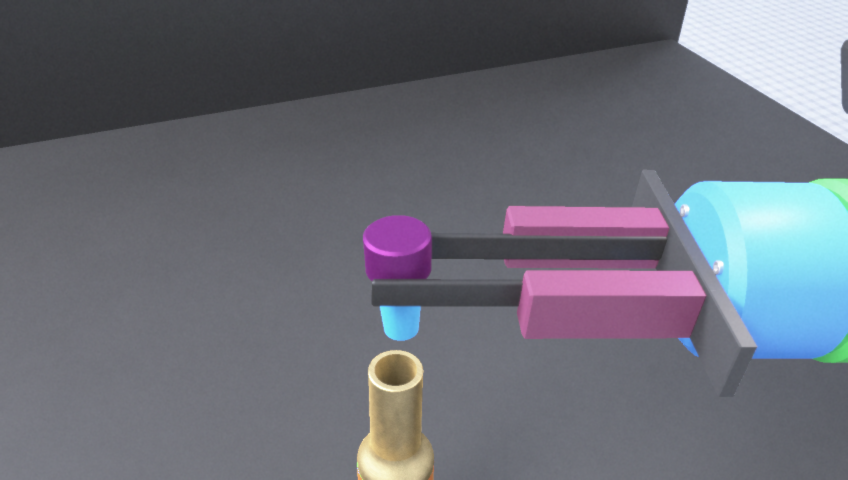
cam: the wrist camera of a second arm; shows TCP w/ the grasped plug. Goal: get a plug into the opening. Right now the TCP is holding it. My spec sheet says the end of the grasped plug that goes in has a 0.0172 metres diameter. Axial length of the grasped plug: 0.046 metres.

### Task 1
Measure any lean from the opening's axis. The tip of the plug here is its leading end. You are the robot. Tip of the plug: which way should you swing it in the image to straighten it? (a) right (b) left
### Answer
b
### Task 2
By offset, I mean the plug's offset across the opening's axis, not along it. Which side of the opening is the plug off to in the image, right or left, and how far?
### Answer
Right, 2.2 mm
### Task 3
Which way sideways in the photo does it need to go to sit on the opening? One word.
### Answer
left
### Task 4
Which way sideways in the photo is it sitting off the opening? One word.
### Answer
right
